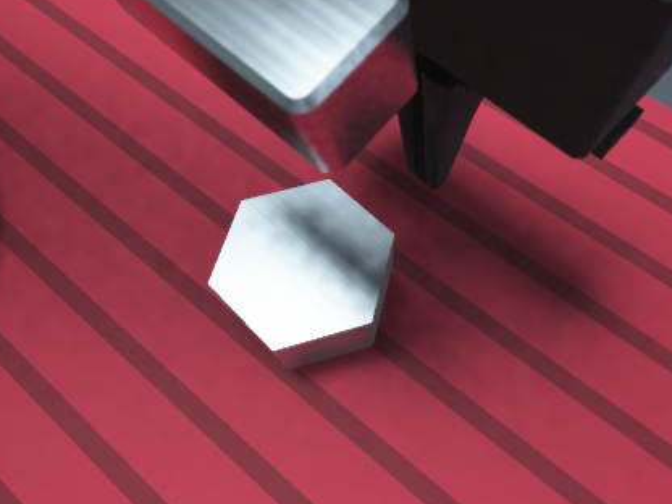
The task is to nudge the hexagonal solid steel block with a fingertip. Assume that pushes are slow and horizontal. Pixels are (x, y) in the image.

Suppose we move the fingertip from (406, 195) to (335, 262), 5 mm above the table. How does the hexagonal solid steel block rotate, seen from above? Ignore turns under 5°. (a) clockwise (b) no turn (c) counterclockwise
b
